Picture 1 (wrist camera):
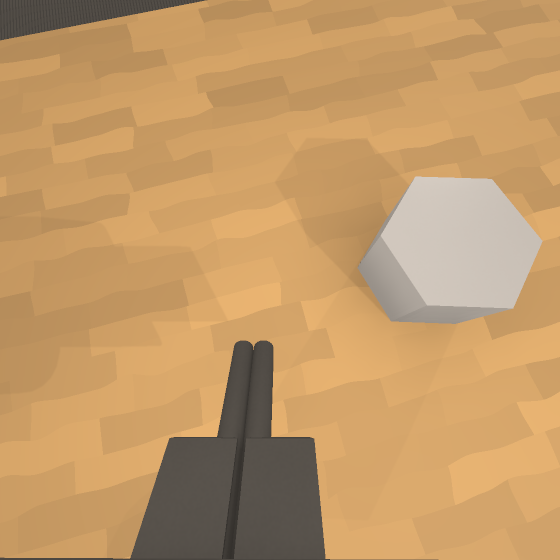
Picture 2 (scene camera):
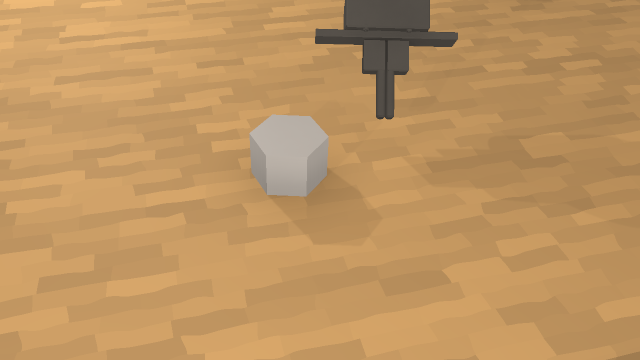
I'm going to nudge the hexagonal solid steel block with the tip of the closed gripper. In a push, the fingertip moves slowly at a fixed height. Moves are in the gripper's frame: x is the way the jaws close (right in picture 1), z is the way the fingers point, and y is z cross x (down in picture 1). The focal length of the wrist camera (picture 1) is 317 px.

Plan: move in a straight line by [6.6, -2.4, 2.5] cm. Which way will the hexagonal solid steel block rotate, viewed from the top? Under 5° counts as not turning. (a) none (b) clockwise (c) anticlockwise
a
